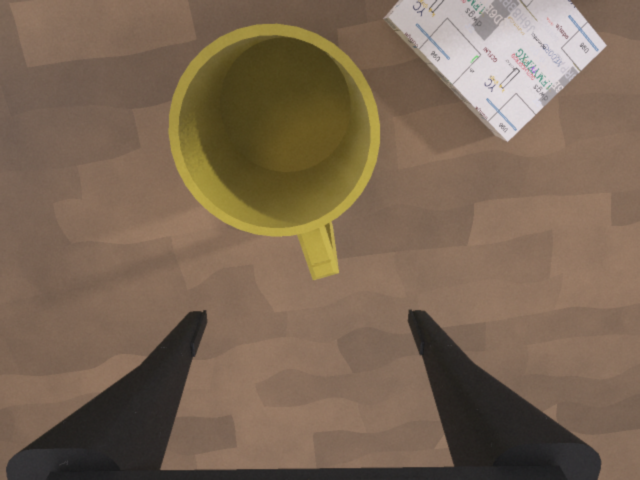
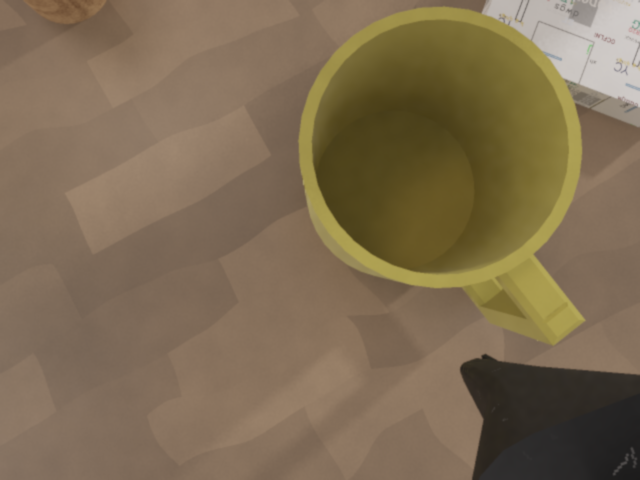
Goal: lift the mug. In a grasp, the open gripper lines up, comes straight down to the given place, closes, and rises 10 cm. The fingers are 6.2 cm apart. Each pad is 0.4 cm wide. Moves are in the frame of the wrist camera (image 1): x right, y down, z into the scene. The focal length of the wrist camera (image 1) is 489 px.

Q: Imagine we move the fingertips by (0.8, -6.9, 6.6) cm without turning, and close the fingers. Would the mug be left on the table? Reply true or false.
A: false

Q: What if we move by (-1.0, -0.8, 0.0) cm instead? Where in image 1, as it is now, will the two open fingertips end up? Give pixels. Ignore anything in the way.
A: (176, 289) and (377, 288)

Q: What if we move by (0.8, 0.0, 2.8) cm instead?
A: (247, 304) and (416, 303)
